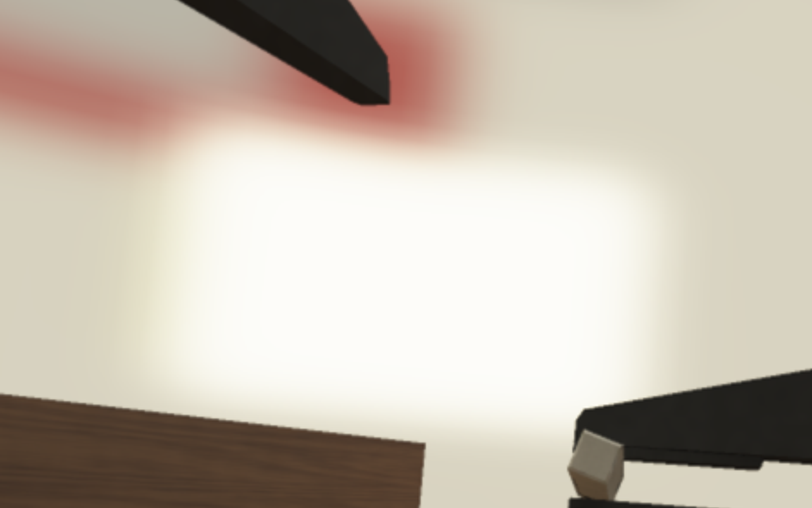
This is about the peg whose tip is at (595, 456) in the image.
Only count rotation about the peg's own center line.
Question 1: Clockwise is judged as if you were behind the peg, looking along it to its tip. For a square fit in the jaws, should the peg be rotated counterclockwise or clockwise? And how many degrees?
clockwise, 18.4°
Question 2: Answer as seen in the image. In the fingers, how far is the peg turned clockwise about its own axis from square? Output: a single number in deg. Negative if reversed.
+18.4
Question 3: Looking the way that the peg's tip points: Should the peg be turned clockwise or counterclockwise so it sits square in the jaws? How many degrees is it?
clockwise, 18.4°
